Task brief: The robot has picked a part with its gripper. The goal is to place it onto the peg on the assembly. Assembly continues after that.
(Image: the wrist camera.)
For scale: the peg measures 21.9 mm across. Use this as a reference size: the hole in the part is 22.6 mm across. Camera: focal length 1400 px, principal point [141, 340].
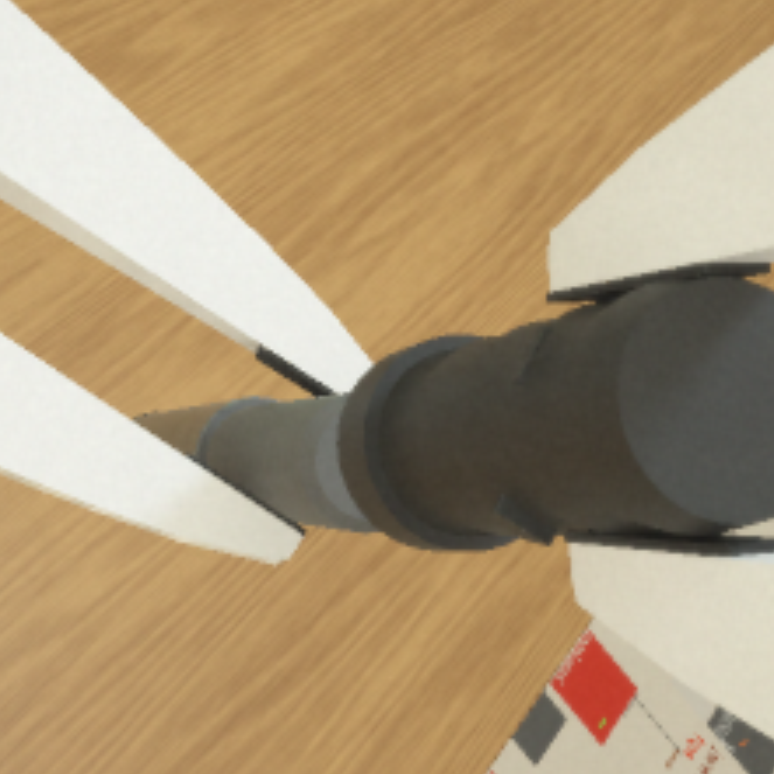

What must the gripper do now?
Swing the part's tail end 3° toward the bottom of the picture, pivoting on its leading end. Shift the part 2.0 mm toward the bottom of the picture and 0.5 mm away from the viewer. Then slide it straight on.
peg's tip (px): [371, 461]
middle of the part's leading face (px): [434, 447]
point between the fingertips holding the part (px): [583, 415]
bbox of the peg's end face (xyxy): [315, 403, 427, 520]
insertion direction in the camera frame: [-0.19, 0.08, 0.98]
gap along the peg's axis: 25.7 mm
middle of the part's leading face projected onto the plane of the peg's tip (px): [368, 448]
